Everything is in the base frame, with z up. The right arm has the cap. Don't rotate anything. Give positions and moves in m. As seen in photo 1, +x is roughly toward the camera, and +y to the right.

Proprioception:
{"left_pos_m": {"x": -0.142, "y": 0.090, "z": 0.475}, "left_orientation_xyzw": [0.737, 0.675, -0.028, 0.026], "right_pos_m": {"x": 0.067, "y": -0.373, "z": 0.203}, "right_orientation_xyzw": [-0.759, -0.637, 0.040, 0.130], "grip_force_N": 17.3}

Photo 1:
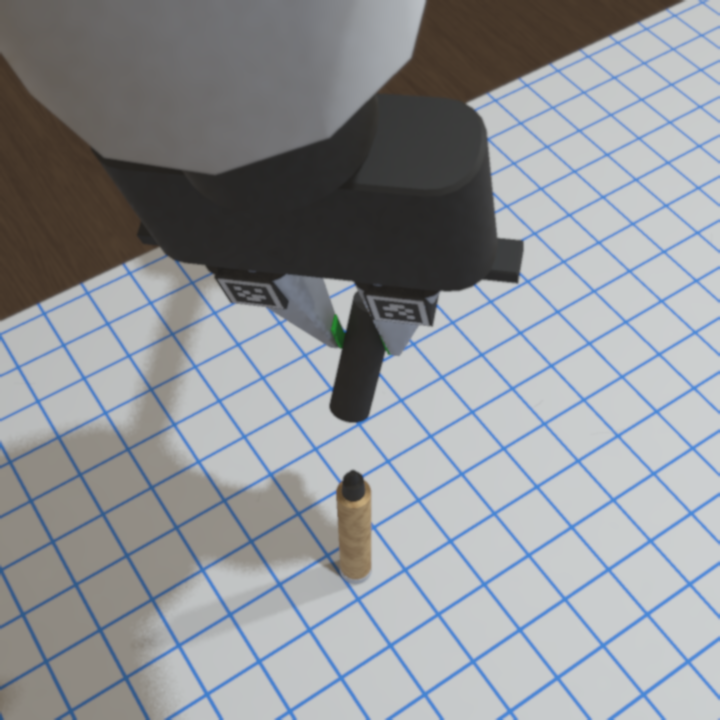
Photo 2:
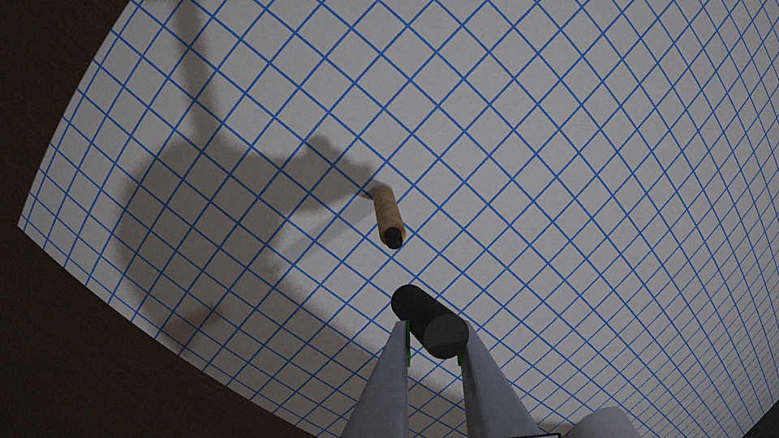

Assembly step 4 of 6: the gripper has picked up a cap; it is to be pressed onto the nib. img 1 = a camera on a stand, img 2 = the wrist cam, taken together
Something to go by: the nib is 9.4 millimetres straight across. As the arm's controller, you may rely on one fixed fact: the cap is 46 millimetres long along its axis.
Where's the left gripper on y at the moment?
0.090
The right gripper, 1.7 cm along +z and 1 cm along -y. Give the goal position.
{"x": 0.067, "y": -0.383, "z": 0.220}
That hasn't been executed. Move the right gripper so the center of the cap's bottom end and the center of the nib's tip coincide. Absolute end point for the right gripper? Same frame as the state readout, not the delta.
{"x": 0.065, "y": -0.373, "z": 0.156}
